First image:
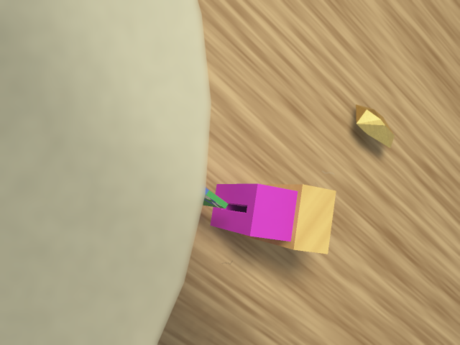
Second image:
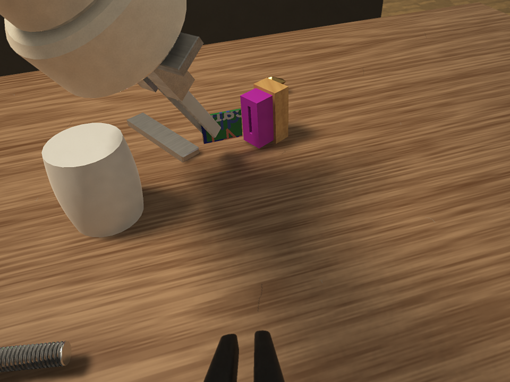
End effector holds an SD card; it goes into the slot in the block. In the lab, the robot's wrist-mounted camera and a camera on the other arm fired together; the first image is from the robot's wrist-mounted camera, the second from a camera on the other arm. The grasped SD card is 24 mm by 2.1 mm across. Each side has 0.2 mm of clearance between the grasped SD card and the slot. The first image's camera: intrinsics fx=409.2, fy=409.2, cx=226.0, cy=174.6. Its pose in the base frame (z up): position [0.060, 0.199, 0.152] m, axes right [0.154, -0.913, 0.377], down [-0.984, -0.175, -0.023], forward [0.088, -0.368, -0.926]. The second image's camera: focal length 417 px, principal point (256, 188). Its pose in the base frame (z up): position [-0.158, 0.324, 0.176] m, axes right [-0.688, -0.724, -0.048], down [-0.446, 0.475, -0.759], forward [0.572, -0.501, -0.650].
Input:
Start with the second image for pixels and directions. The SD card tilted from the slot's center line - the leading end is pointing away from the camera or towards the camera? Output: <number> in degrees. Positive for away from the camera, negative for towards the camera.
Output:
-19
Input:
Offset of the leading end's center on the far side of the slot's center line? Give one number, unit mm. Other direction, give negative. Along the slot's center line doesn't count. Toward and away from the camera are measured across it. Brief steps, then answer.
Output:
The second image: leading end at (241, 122), slot at (249, 120)
The first image: leading end at (214, 204), slot at (233, 207)
Let g be the gap along the axis, d the offset away from the second image's camera, and s the offset downward in the second image
s ≈ -1.5 mm
In the second image it looks 6.7 mm out along the axis: 0.83 g + 0.56 d = 6.7
In the first image it looks 0.1 mm across the axis (down is positive): -0.77 d + 0.63 s = 0.1
Solving: g = 9.0 mm, d = -1.4 mm
=> -1.4
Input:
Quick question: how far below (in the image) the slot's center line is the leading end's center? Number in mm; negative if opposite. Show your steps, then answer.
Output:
Leading end at (241, 122), slot at (249, 120)
Gap along the axis ≈ 8.9 mm
Pushed straight in, it lands at (249, 118)
Its miss has a component of 1.9 px up in the image
Scale that way ≈ 1.27 px/mm
Offset = 1.9 / 1.27 = 1.5 mm
=> -1.5
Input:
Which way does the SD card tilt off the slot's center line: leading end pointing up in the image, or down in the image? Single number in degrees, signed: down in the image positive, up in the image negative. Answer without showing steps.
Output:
16
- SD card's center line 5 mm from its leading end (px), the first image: (204, 197)
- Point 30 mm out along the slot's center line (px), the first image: (160, 195)
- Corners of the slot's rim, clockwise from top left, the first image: (222, 203), (246, 206), (245, 212), (221, 209)
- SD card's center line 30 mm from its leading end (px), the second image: (204, 129)
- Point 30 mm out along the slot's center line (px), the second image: (221, 135)
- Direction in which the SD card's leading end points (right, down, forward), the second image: [0.95, -0.22, 0.23]
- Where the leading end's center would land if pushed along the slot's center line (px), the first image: (235, 208)
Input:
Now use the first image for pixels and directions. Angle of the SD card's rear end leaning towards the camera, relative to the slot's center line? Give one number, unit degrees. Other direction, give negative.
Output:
1
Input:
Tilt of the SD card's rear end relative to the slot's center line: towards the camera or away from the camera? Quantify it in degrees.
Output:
Towards, 1 degree
